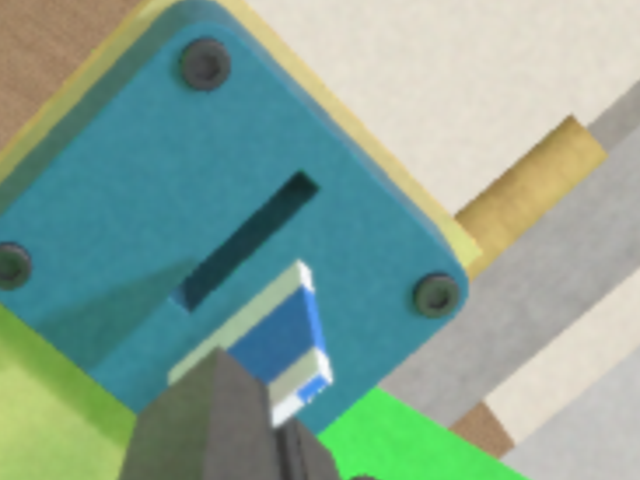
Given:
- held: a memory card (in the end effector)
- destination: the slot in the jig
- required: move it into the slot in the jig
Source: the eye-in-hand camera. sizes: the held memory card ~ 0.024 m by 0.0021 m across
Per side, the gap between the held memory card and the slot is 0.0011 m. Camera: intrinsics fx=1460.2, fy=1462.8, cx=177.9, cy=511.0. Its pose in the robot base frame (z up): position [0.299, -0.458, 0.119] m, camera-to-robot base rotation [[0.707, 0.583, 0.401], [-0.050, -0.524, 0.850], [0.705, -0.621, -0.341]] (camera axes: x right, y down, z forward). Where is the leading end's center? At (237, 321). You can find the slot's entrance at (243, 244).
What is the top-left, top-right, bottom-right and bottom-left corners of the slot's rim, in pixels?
(168, 296), (300, 169), (320, 190), (188, 314)
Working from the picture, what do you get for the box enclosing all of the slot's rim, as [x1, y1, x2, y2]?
[168, 169, 320, 314]
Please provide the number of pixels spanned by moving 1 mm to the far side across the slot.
6.5
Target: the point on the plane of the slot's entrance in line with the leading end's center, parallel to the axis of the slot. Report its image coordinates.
(225, 275)
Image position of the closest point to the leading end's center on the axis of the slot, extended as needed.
(256, 288)
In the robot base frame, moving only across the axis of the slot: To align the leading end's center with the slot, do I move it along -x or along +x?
-x
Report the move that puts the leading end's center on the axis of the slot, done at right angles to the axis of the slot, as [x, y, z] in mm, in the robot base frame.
[-1.7, -0.1, 5.1]
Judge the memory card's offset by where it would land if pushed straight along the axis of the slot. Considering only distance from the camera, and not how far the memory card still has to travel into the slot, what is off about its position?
It is too far from the camera
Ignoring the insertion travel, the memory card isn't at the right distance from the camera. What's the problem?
It's too far from the camera.
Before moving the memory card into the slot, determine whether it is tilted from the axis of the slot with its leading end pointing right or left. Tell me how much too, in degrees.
Right, 4°
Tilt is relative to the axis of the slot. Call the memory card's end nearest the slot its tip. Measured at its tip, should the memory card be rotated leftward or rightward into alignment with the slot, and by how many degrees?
Leftward, 4°
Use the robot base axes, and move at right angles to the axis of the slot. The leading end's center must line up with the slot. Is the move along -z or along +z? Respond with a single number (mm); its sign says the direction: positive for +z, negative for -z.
5.1
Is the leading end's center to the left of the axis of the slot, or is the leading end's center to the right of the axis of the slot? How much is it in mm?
Left, 3.6 mm
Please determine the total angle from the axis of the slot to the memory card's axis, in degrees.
4°
